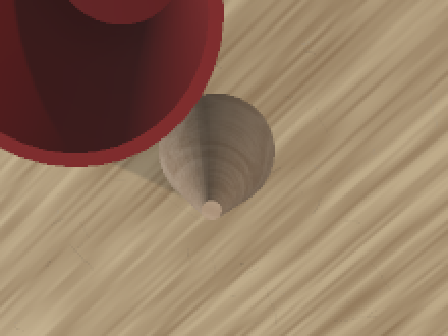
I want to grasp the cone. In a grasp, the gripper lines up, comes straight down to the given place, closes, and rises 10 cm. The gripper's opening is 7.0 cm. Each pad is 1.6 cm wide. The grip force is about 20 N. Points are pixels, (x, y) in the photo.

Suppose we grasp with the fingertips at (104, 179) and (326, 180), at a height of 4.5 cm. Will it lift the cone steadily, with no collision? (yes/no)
yes
